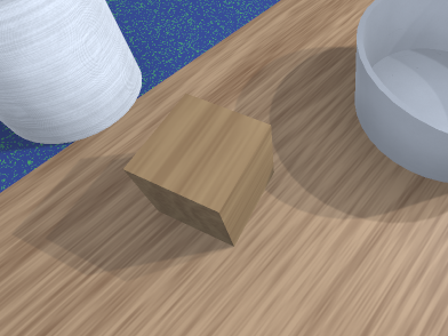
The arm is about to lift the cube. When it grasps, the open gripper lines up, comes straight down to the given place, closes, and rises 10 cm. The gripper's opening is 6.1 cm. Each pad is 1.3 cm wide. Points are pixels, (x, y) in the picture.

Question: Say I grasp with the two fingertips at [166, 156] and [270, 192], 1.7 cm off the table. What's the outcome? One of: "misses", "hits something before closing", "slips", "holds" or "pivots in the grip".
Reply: holds
